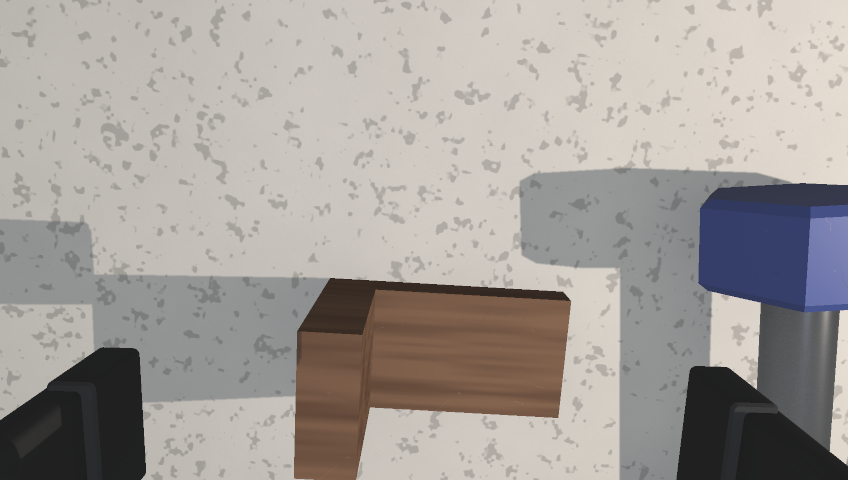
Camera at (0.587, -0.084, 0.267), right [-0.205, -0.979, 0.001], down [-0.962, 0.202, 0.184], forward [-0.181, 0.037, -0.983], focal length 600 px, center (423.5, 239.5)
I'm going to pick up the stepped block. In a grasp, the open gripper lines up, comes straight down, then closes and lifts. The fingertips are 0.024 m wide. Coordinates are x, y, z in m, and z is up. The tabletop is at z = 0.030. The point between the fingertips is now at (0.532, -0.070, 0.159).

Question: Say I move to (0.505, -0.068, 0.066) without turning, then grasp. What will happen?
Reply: It's held firmly, and lifts cleanly.

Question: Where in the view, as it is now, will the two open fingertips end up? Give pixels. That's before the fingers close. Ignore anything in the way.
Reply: (279, 363) and (573, 372)

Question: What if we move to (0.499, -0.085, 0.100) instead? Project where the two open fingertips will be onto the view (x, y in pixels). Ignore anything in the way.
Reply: (312, 415) and (662, 426)

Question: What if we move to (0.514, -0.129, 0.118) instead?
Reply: (451, 361) and (847, 373)

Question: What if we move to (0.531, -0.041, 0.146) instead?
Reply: (45, 417) and (527, 432)
